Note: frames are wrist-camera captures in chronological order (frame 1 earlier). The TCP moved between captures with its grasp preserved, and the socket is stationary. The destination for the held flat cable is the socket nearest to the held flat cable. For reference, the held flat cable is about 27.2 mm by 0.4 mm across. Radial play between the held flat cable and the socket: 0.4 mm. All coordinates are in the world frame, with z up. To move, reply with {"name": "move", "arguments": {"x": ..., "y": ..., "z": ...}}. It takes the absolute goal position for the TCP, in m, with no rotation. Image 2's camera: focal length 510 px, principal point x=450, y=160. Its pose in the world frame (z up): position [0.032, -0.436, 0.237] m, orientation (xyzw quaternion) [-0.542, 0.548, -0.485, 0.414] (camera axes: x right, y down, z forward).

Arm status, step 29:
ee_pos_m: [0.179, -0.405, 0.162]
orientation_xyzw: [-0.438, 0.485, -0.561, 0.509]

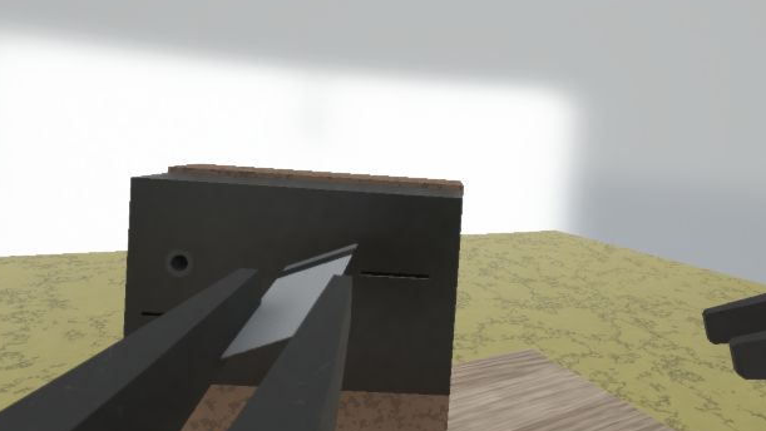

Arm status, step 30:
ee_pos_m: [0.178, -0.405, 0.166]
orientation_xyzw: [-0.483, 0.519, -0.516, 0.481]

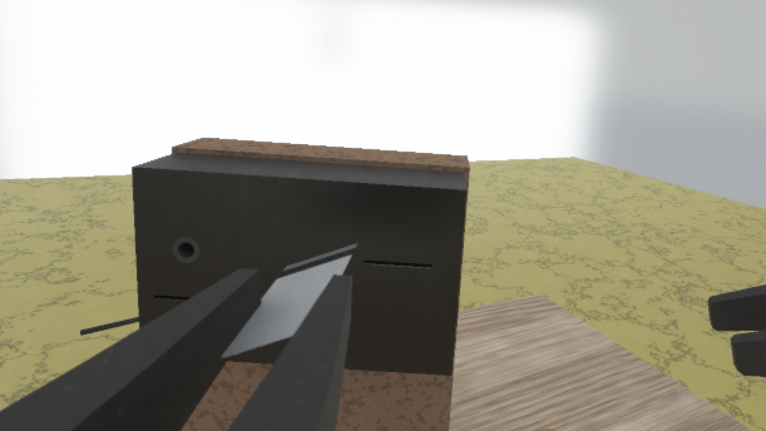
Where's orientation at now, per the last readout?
[-0.483, 0.519, -0.516, 0.481]
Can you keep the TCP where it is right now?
{"name": "move", "arguments": {"x": 0.178, "y": -0.405, "z": 0.166}}
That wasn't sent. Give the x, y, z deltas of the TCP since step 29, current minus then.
[-0.001, 0.000, 0.004]
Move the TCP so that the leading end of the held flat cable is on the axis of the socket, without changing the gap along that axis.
{"name": "move", "arguments": {"x": 0.176, "y": -0.430, "z": 0.153}}
